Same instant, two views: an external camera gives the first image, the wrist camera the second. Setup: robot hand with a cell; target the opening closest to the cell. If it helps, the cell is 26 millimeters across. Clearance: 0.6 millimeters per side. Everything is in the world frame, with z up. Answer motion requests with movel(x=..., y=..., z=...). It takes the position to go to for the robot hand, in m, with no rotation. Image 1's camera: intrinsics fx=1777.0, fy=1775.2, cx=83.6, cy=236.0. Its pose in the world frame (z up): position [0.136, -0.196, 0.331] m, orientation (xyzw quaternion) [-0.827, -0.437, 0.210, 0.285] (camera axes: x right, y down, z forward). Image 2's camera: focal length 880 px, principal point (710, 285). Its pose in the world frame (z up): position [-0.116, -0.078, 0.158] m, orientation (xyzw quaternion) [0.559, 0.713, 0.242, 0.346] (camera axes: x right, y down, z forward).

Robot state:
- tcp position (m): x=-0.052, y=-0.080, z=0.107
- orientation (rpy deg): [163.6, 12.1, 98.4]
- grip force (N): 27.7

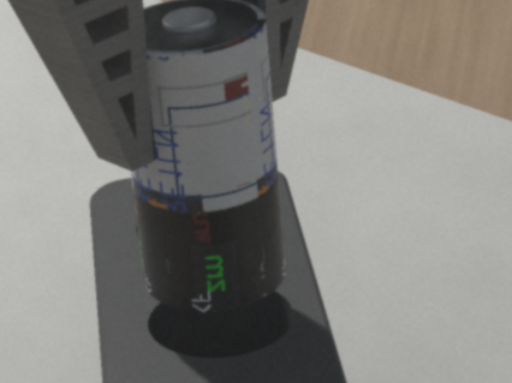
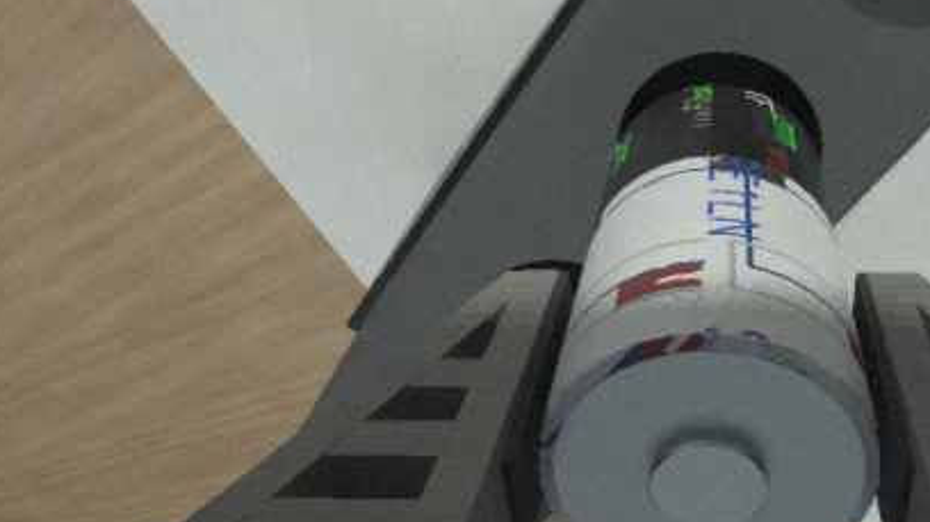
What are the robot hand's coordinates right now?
x=-0.052, y=-0.080, z=0.107

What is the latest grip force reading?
27.7 N
